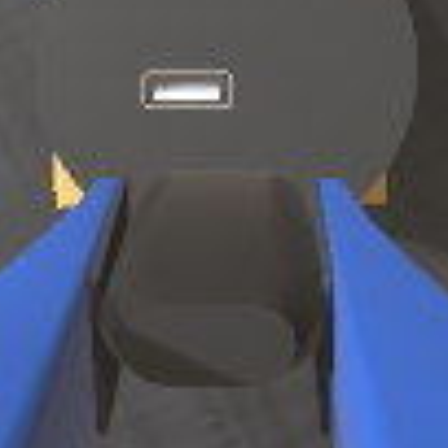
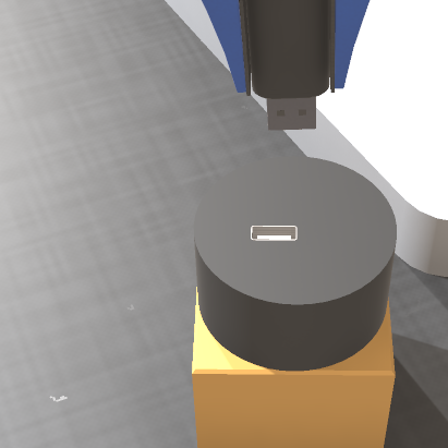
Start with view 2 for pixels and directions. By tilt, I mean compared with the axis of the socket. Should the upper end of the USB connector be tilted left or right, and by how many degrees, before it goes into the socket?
Right, 3 degrees

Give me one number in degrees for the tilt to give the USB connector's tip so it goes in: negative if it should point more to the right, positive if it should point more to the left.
+3°

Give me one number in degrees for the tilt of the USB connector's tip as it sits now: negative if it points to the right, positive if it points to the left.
-3°

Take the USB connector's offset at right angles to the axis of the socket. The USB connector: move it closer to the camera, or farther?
Farther

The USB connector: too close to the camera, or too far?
Too close

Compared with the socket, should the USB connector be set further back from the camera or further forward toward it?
Further back

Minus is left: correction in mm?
-4 mm

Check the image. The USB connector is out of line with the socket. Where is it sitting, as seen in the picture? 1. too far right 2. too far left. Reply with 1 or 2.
1

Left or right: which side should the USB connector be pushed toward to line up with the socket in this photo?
left
